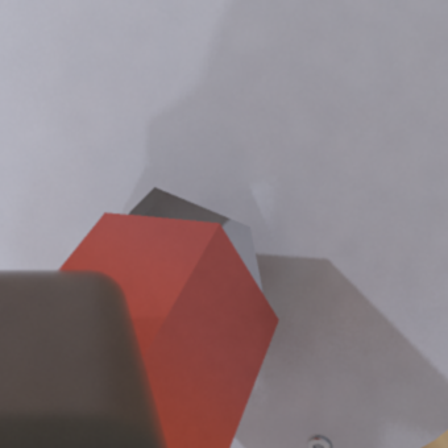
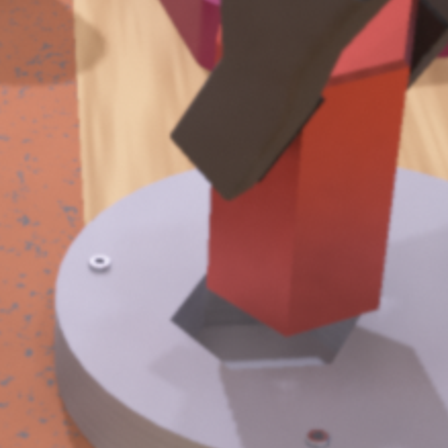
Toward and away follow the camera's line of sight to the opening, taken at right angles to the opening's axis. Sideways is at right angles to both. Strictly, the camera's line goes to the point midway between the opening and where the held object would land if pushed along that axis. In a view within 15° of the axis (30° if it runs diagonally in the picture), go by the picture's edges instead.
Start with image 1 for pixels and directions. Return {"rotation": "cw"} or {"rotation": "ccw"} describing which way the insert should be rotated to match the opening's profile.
{"rotation": "cw"}

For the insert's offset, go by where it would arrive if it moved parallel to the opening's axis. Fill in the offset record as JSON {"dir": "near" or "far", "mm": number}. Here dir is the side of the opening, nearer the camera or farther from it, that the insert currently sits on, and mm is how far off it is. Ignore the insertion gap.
{"dir": "near", "mm": 5.2}

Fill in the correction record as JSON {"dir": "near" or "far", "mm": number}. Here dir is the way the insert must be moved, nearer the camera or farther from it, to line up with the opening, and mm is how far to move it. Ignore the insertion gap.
{"dir": "far", "mm": 5.2}

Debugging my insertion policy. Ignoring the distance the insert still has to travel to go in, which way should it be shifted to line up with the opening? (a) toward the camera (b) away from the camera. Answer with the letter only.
b

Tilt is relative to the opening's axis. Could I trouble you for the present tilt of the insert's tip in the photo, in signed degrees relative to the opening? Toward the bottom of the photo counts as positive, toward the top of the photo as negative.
-15°

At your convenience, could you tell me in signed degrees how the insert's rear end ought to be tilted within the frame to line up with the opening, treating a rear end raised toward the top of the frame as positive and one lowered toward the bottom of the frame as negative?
+15°

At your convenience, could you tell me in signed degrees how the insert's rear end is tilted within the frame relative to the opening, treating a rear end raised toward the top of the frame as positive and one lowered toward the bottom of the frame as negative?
-15°
